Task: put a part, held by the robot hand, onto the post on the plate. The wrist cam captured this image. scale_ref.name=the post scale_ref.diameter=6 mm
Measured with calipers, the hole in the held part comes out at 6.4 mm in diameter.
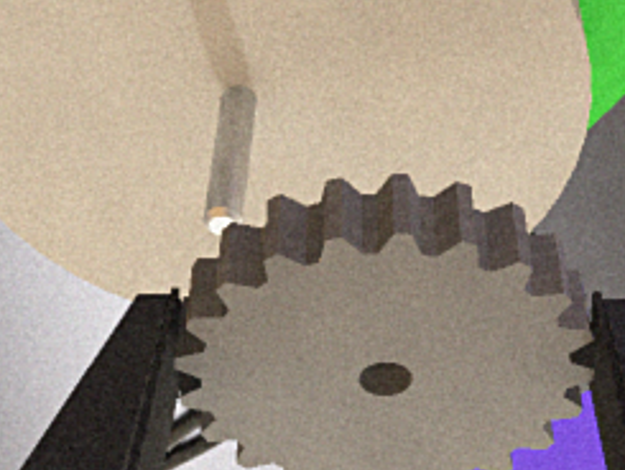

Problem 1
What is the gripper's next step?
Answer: Shift the part 22.6 mm left and 18.2 mm farther from the camera. Then slide it straight on.
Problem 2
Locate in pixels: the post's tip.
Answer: (222, 225)
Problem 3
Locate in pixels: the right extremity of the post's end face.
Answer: (235, 226)
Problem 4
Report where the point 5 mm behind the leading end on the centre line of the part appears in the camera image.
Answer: (384, 351)
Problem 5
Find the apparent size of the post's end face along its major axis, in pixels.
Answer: 26 px
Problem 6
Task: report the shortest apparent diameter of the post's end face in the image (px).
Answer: 18 px
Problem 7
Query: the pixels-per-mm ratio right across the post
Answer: 6.7
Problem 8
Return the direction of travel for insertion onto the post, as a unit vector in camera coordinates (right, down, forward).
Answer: [0.01, -0.62, 0.79]
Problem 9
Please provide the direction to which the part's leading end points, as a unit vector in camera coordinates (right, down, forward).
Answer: [-0.02, -0.63, 0.78]
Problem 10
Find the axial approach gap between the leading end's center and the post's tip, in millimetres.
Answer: 31.5 mm
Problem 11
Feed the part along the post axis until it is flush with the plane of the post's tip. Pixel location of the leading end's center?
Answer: (384, 145)
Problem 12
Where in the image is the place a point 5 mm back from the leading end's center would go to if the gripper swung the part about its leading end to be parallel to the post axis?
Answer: (383, 350)
